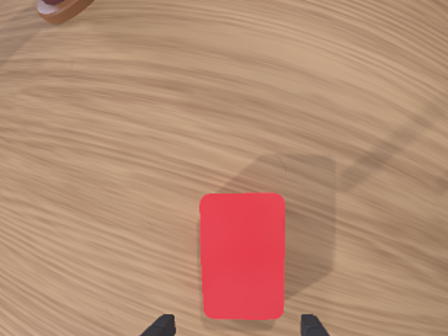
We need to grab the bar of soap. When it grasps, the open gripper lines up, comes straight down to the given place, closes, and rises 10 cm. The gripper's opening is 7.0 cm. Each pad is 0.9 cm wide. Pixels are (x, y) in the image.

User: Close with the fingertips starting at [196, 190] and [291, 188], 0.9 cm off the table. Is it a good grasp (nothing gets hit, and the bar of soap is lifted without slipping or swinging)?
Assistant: No.
